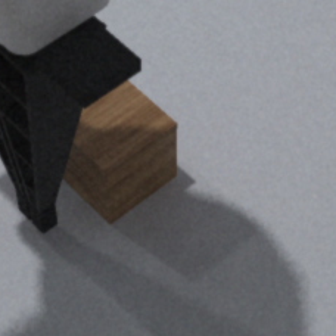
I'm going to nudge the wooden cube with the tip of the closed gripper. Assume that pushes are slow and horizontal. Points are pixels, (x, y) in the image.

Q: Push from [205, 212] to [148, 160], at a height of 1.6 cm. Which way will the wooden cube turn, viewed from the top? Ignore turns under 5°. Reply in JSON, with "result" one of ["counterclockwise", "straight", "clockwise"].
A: {"result": "counterclockwise"}
